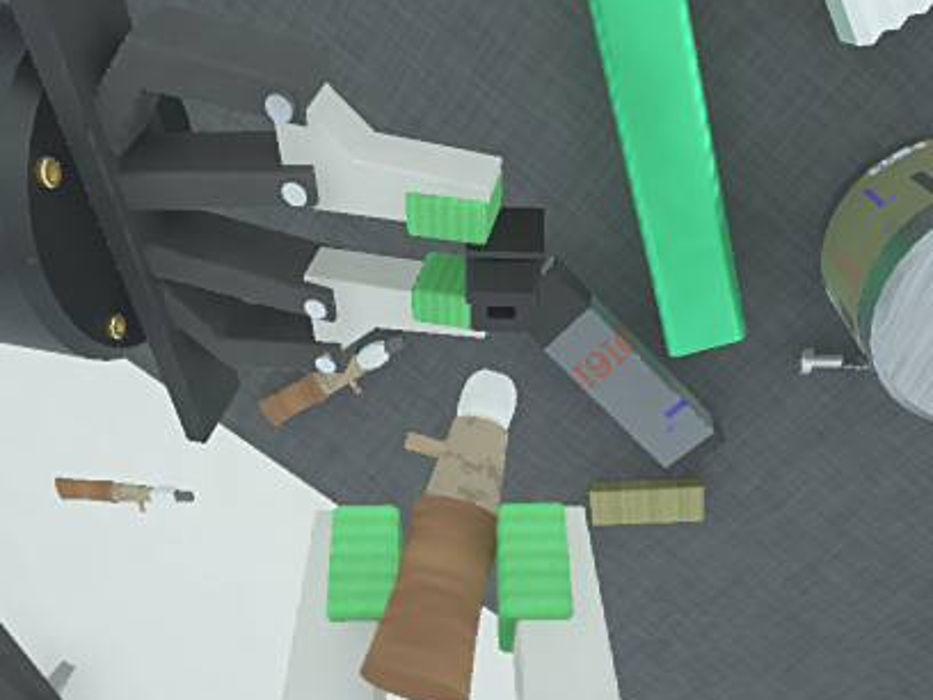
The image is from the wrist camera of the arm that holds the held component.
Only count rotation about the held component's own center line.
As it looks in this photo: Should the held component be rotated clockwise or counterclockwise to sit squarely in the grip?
counterclockwise
